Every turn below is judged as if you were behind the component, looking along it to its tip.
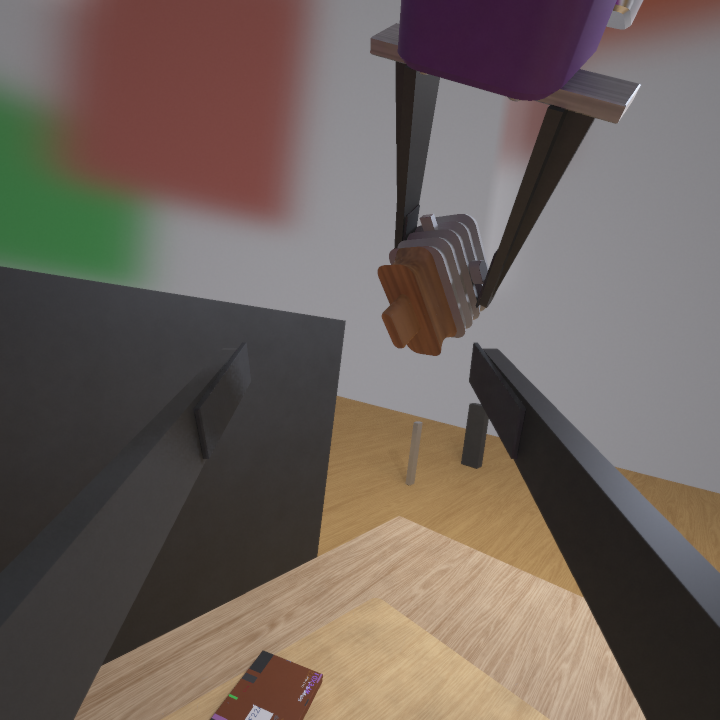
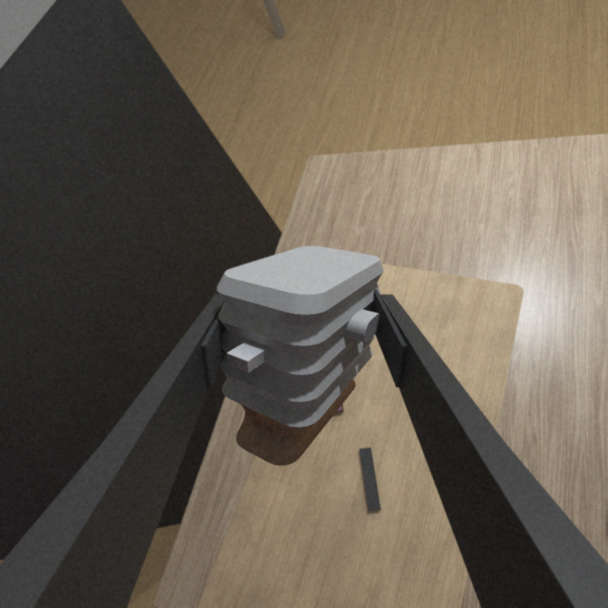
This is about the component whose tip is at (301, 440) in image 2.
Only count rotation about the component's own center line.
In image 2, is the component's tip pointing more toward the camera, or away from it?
Away

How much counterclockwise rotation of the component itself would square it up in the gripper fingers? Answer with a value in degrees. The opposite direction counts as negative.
30.8

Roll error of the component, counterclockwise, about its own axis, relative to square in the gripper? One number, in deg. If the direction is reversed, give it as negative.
-30.8
